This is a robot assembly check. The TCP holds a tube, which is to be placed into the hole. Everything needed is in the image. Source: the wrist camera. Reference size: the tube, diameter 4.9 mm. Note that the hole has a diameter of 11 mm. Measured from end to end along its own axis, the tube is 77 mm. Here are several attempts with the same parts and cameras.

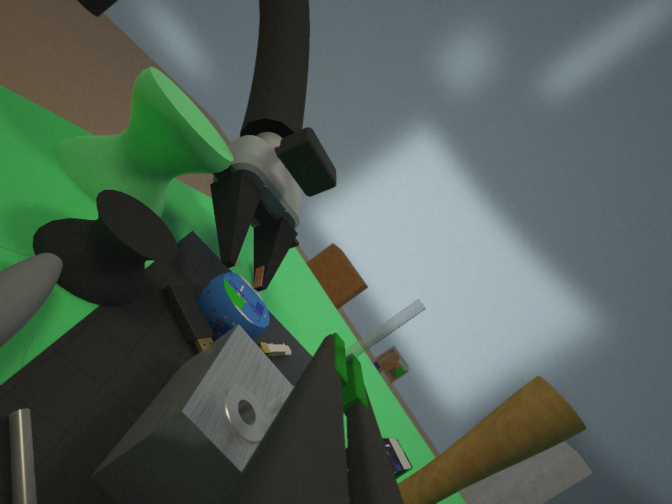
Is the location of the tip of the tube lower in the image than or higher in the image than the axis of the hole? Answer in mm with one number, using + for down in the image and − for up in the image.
5

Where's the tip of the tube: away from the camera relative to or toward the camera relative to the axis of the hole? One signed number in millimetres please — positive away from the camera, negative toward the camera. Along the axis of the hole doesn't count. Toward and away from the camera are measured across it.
2
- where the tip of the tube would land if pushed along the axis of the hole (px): (254, 420)

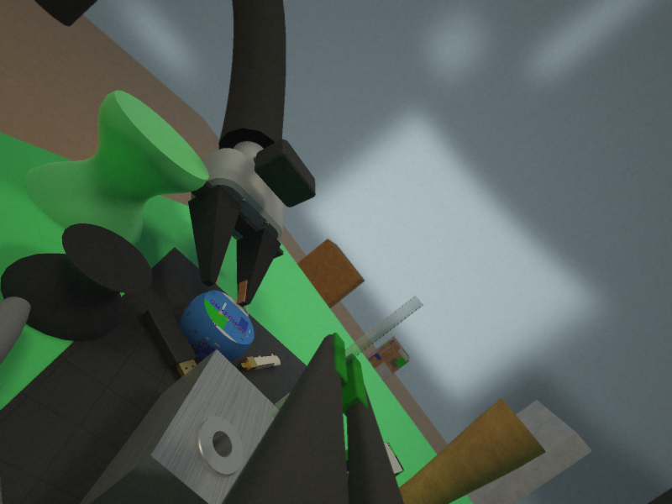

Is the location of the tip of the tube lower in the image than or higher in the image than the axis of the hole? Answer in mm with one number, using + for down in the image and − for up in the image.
3

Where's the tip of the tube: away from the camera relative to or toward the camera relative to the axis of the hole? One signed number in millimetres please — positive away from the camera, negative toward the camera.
1
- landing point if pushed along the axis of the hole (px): (227, 448)
